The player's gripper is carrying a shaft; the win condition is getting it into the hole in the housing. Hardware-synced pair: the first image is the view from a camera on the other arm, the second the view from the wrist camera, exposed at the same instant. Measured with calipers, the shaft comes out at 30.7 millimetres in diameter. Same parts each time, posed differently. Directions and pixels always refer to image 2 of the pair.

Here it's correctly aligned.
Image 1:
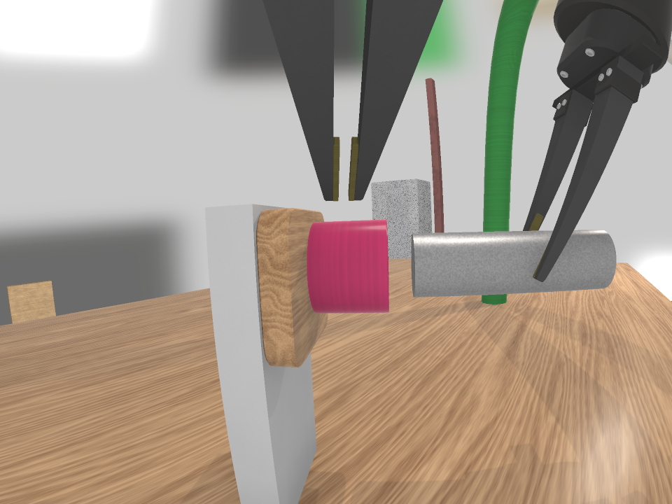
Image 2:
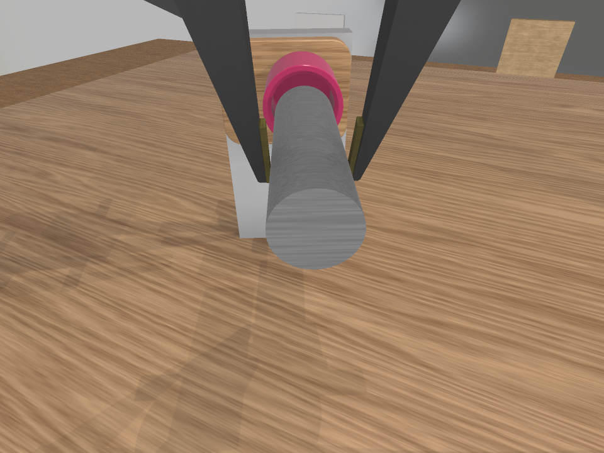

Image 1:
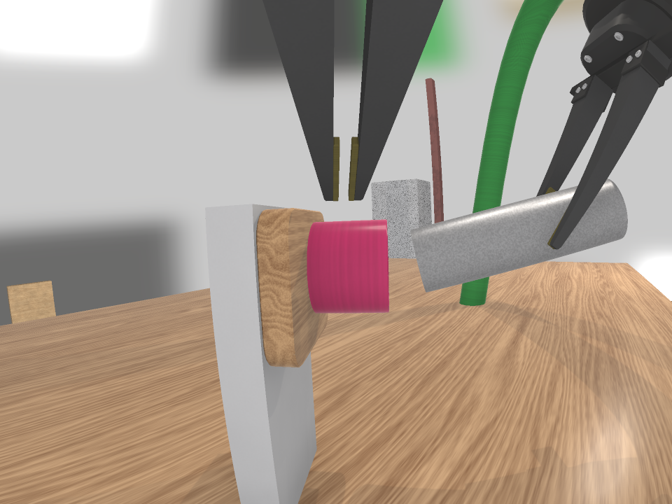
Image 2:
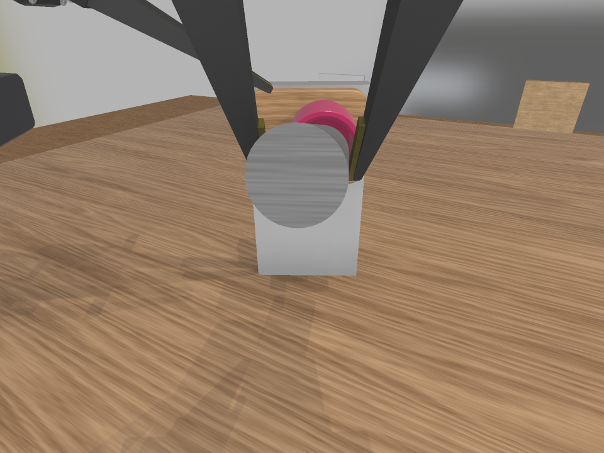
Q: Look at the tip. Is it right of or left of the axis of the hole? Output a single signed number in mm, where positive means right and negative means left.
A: -1.9
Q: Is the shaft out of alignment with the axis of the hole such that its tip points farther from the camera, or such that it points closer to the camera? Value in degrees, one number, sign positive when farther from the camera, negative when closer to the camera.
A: 14
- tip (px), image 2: [321, 153]
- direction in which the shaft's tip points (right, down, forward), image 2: [0.13, -0.27, 0.95]

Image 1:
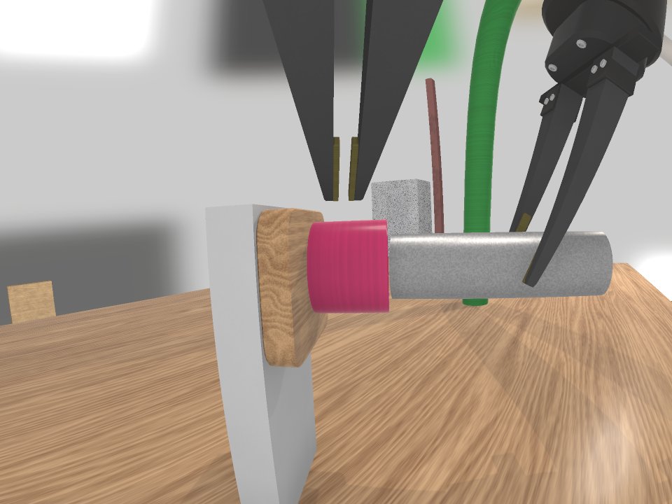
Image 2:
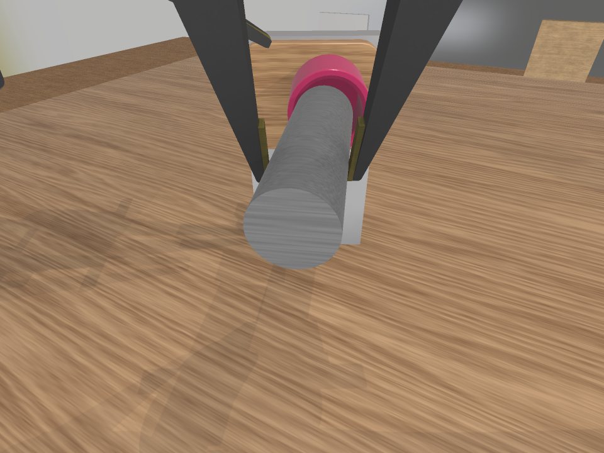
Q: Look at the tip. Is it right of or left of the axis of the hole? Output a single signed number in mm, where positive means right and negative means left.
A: -3.2
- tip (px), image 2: [323, 115]
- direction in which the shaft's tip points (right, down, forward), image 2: [0.15, -0.60, 0.79]

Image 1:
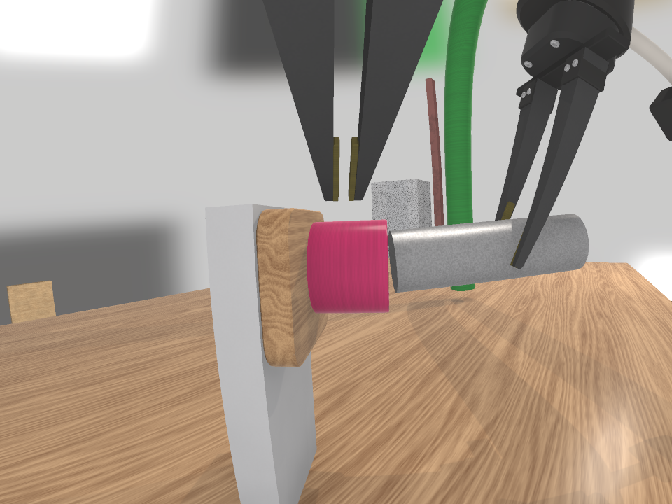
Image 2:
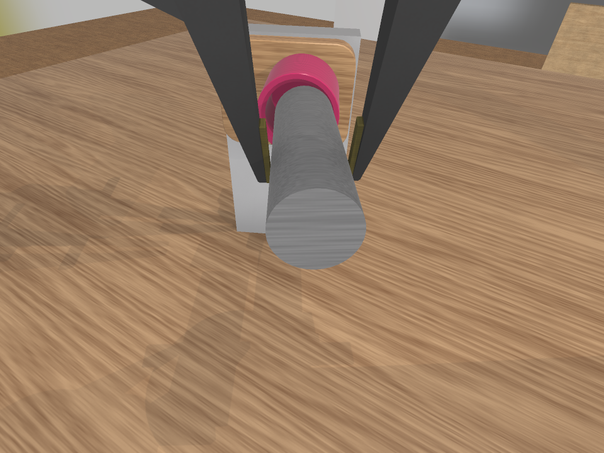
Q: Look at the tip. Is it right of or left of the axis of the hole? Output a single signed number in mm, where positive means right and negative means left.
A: 3.3
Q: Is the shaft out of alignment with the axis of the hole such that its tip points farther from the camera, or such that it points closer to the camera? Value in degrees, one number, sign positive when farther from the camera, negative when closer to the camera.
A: 5
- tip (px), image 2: [303, 115]
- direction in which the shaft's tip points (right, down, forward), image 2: [-0.02, -0.60, 0.80]
